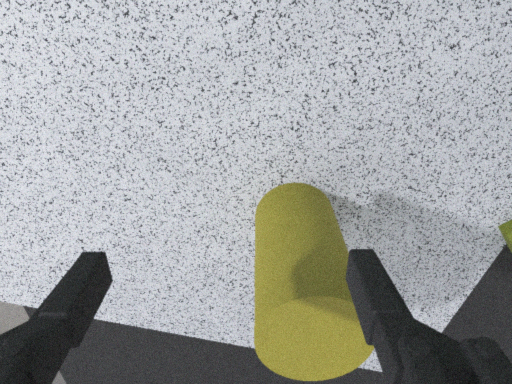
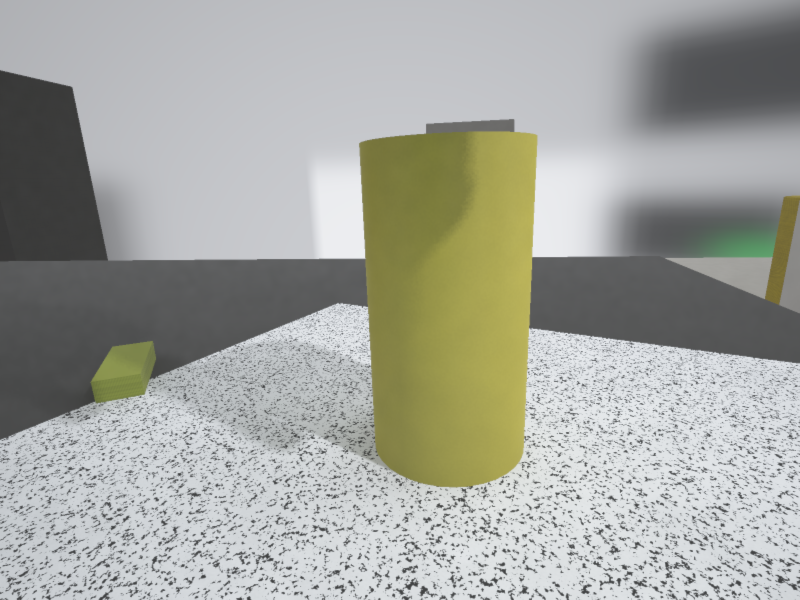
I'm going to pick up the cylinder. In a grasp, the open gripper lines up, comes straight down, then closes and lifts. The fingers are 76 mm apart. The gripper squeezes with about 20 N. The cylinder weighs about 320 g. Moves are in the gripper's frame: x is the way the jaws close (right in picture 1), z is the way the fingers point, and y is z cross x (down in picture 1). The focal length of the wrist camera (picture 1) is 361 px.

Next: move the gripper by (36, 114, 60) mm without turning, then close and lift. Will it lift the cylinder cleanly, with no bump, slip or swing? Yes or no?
No
